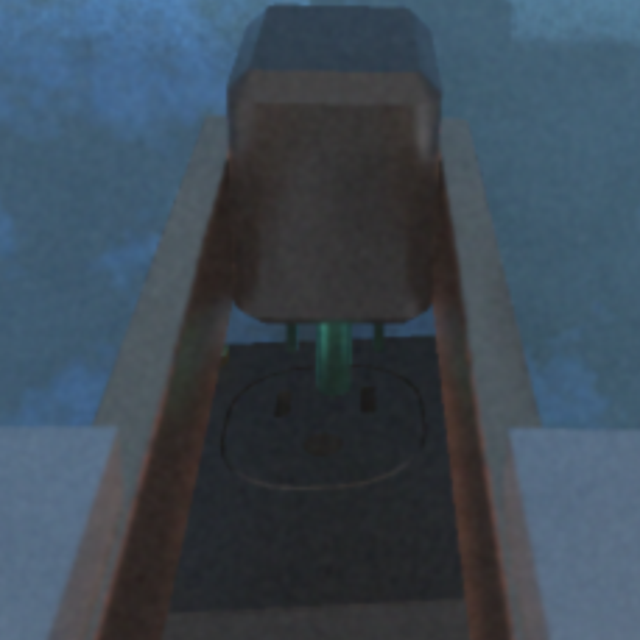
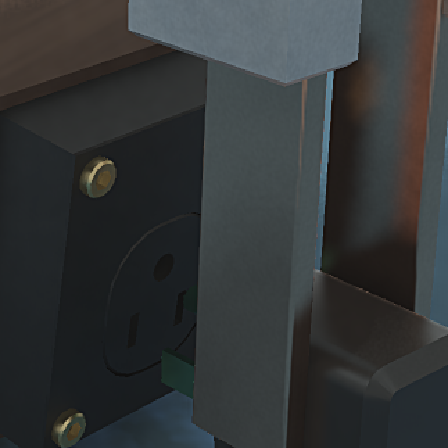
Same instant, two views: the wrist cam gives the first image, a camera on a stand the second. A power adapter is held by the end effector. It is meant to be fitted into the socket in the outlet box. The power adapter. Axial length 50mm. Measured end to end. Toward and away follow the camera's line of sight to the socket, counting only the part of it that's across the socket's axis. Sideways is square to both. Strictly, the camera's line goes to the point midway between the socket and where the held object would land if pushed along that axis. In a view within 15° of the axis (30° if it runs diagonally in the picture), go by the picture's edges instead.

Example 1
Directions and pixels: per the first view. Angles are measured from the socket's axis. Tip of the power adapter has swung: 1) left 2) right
1
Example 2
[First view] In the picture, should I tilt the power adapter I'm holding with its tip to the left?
No
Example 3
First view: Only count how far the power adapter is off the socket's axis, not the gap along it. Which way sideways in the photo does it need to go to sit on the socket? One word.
left
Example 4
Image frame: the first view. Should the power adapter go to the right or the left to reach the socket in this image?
The left
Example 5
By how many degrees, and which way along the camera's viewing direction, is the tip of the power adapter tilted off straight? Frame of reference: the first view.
7° away from the camera
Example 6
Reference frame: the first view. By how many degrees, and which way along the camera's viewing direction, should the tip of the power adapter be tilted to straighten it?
7° toward the camera
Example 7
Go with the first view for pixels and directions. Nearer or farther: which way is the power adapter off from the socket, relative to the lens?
Farther
